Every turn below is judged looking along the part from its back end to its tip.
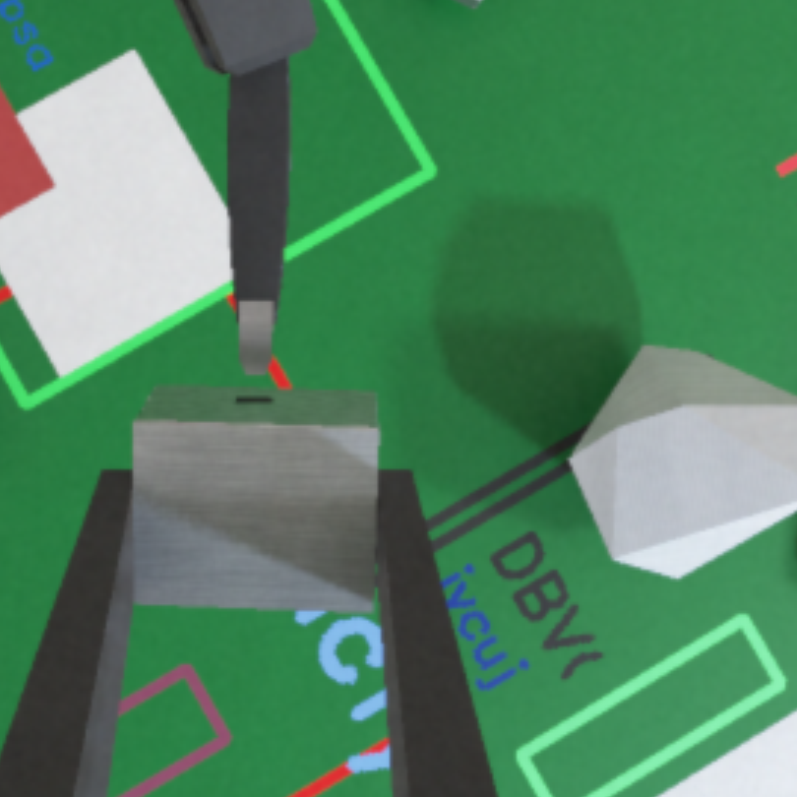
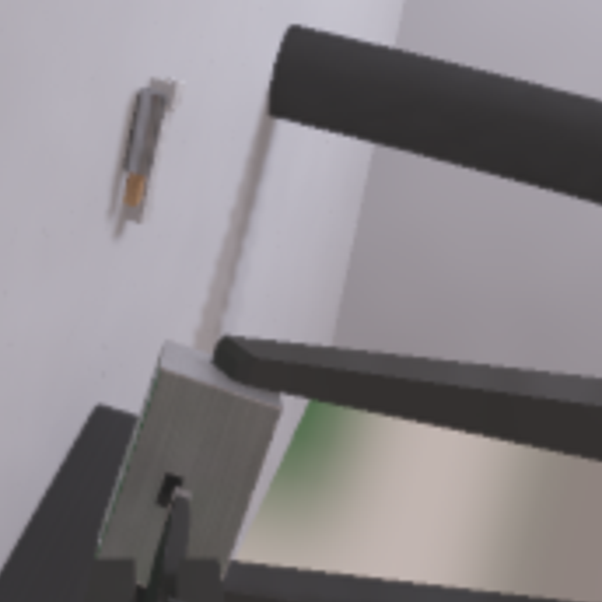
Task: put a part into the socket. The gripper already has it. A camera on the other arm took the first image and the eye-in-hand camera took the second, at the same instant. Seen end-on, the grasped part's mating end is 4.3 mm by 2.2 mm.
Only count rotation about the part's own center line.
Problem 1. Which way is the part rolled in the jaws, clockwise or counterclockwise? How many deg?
Clockwise, 19°
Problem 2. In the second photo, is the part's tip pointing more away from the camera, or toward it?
Away
